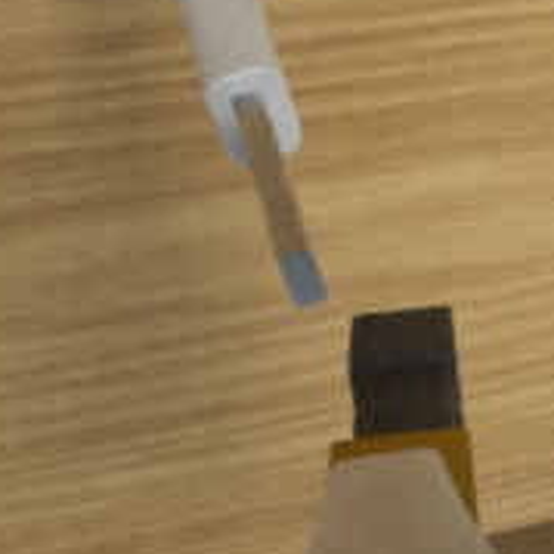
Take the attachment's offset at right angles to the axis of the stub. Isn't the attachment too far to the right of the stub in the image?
Yes
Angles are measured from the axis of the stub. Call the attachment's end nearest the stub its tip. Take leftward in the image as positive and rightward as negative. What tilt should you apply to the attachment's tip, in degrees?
8°
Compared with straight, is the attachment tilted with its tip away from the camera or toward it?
It's tilted with its tip away from the camera.
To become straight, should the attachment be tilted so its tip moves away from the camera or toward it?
It should be tilted so its tip moves toward the camera.
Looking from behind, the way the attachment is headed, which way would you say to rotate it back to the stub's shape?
Counterclockwise.
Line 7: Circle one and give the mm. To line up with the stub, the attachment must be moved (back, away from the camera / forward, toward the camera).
Forward, toward the camera, 9.8 mm
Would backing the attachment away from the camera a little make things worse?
Yes
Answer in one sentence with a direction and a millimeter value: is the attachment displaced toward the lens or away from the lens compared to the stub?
It is displaced 9.8 mm away from the lens.
